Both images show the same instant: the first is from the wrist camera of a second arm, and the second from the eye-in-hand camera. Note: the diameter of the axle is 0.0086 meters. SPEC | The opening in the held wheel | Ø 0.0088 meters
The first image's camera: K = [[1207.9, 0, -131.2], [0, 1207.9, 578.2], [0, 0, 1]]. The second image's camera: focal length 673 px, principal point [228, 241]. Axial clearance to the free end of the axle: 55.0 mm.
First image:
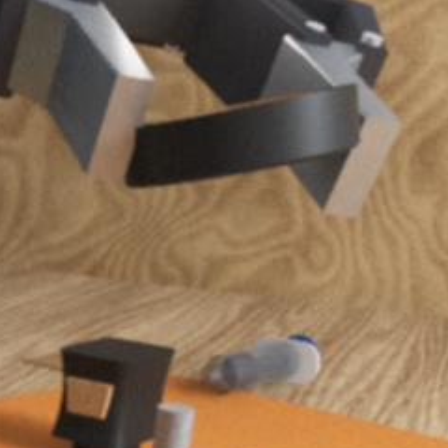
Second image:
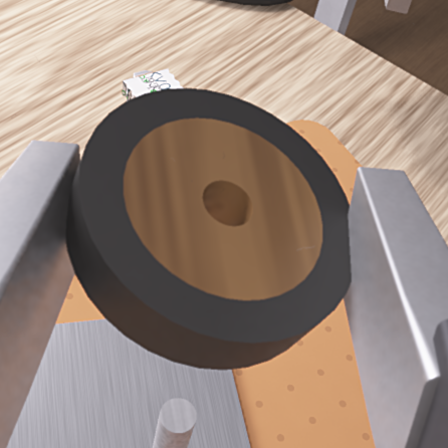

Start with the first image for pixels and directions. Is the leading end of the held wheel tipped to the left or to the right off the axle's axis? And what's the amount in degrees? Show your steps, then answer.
Leading end at [239, 167]
10 mm back along its center line: [235, 118]
If it were straight, that would be at [247, 117]
The difference has a component of 11.8 px to the left
At about 4.9 px/mm, that's 11.8 / 4.9 = 2.4 mm
Its rear end leans asin(2.4 / 10) = 14° that way, so its leading end points to the right
Answer: 14 degrees right
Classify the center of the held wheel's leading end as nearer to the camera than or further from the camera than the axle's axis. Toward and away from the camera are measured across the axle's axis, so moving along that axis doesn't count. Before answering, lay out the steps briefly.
The first image: leading end at [239, 167], axle at [176, 407]
The second image: leading end at [201, 240], axle at [178, 415]
Let g be the gap along the axis, d the offset away from the first image's camera, and s the offset to the right in the first image
s ≈ 5.8 mm
In the first image it looks 52.0 mm out along the axis: 0.97 g + 0.22 d = 52.0
In the second image it looks 29.8 mm out along the axis: 0.41 g - 0.88 d + 0.24 s = 29.8
Solving: g = 55.1 mm, d = -6.6 mm
Answer: Nearer
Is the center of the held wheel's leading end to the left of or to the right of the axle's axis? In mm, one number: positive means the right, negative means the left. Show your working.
Leading end at [239, 167], axle at [176, 407]
Gap along the axis ≈ 55.0 mm
Pushed straight on, it lands at [200, 417]
Its miss has a component of 25.2 px to the right
Scale that way ≈ 4.39 px/mm
Offset = 25.2 / 4.39 = 5.7 mm
Answer: 5.7
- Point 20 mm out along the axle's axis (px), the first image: [188, 323]
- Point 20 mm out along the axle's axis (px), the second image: [188, 376]
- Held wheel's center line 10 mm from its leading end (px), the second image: [222, 210]
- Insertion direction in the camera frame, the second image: [-0.16, 0.61, 0.78]
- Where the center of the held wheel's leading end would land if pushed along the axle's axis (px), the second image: [171, 380]
